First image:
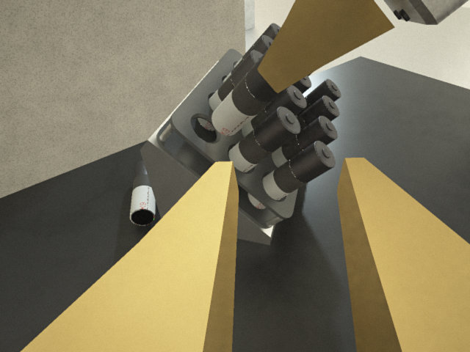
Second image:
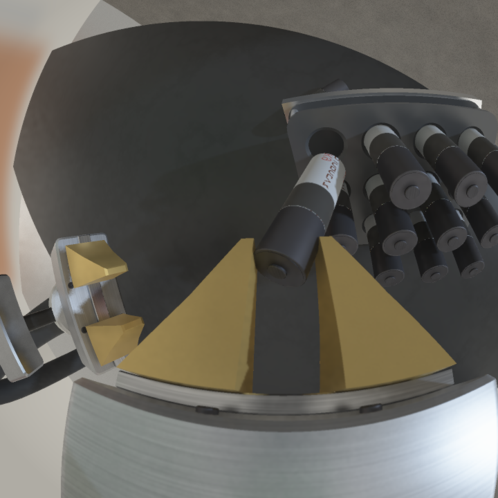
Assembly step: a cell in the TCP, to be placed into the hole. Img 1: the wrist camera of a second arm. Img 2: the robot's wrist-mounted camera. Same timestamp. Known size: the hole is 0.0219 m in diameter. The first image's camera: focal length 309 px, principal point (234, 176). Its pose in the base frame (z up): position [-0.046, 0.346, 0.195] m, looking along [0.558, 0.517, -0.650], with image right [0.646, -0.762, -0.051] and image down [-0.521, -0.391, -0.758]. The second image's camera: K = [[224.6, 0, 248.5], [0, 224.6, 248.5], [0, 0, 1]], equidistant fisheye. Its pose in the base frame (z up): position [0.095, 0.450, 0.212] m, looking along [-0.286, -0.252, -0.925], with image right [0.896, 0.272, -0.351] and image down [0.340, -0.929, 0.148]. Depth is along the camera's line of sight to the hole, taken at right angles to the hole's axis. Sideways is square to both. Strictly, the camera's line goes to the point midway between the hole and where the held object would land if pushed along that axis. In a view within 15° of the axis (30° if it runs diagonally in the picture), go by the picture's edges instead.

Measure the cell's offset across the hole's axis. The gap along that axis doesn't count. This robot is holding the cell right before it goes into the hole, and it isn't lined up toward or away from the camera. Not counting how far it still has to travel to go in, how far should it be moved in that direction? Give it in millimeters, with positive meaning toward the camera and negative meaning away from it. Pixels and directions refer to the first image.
-1.3 mm

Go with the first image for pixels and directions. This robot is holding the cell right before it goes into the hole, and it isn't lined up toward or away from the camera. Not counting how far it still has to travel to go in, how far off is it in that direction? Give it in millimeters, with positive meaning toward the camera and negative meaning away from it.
+1.3 mm

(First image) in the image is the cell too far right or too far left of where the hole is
too far right

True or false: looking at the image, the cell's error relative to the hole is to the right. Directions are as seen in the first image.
True

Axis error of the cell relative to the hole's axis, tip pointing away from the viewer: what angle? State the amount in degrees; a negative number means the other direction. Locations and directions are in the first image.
18

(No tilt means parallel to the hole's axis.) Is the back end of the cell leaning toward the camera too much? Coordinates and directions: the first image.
Yes
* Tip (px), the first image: (225, 121)
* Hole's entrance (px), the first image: (206, 128)
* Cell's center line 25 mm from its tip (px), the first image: (243, 104)
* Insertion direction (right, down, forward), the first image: [-0.60, 0.46, 0.65]
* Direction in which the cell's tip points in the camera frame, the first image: [-0.46, 0.28, 0.84]
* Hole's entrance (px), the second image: (326, 147)
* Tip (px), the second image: (327, 170)
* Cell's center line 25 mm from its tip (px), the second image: (315, 195)
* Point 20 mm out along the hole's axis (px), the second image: (330, 162)
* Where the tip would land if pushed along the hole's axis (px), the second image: (324, 156)
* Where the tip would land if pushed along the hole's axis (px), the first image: (211, 135)
